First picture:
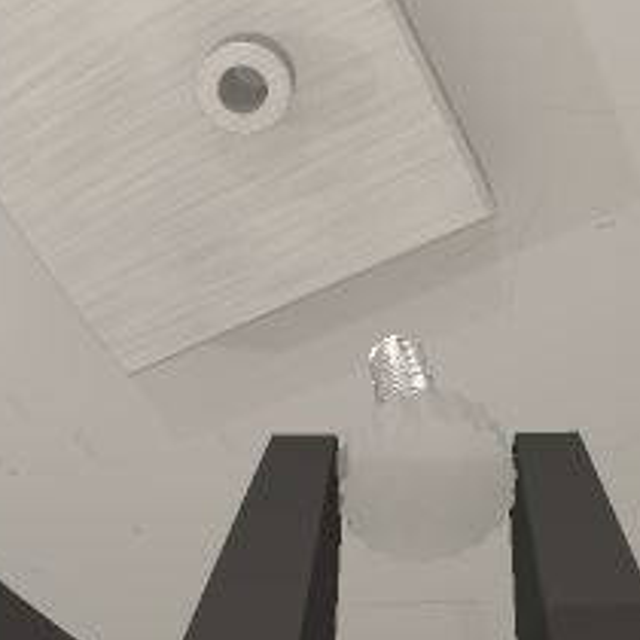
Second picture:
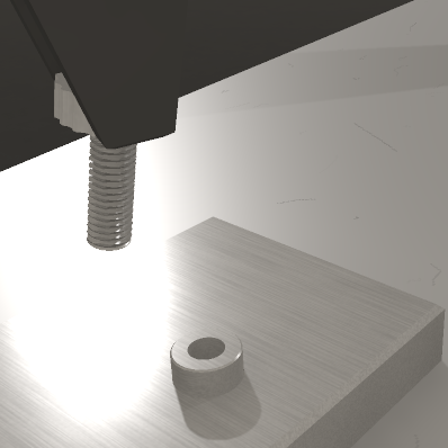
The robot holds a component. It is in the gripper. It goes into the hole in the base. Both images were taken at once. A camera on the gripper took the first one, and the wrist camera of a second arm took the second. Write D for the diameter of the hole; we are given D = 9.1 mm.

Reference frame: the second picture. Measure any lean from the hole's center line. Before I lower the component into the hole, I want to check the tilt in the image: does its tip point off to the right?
No
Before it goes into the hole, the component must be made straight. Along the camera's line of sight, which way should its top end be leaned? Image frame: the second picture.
Away from the camera
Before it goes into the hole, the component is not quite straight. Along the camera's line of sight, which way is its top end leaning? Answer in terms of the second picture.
Toward the camera
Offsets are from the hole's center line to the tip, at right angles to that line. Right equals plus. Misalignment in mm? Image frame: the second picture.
-17.2 mm
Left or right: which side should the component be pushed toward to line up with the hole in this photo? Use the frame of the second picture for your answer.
right
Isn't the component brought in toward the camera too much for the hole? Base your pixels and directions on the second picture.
Yes
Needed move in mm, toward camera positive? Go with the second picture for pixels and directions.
-30.7 mm
